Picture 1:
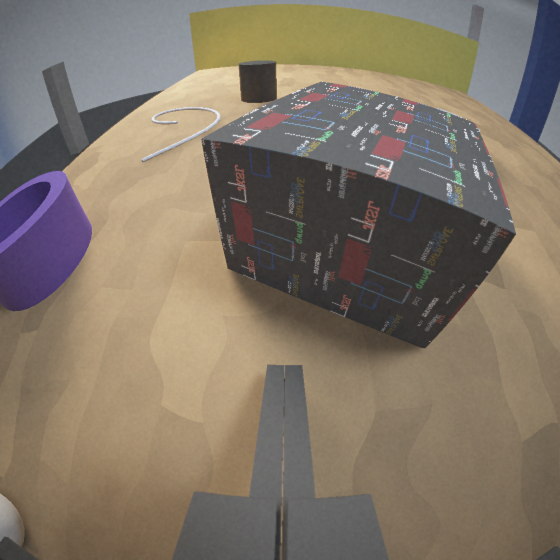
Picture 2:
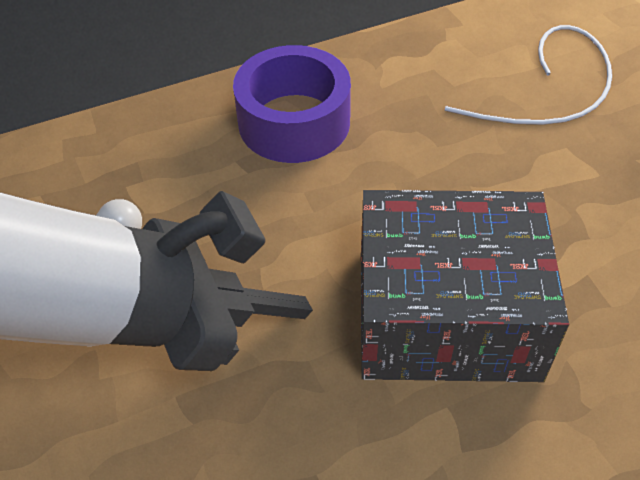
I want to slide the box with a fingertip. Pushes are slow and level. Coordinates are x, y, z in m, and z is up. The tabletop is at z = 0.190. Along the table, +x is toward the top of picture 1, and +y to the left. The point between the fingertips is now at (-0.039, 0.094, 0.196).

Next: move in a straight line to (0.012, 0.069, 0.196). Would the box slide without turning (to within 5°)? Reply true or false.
true

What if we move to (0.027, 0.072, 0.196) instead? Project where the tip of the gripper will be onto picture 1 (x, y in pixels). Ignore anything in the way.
(323, 256)
